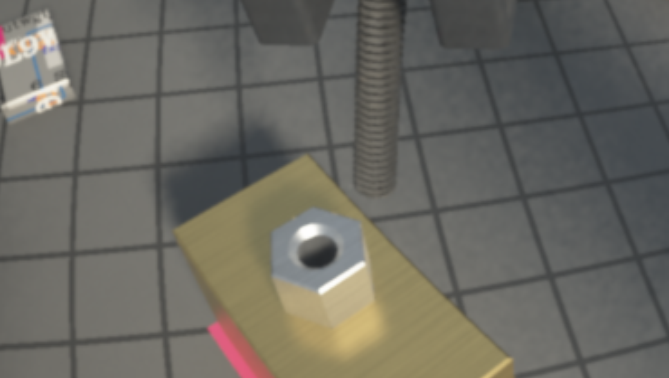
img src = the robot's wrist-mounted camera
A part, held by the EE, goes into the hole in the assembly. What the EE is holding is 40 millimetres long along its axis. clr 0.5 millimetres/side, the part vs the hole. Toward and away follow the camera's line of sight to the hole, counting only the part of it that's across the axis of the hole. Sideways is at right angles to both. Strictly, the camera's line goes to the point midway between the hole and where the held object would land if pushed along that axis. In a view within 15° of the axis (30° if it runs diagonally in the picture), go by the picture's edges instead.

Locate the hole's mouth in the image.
(315, 246)

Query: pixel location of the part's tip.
(375, 185)

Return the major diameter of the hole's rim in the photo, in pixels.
42

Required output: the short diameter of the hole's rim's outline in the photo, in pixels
33

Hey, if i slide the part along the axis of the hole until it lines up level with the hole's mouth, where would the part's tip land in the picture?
(396, 288)

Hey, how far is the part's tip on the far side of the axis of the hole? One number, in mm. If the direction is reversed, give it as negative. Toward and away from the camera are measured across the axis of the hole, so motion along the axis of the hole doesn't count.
-11.9

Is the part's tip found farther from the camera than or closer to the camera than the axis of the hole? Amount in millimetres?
11.9 mm closer

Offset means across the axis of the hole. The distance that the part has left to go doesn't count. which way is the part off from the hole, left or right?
right

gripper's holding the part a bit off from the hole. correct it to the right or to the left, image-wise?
to the left

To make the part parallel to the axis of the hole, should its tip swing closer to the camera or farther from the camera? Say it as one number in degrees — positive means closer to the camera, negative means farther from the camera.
-6
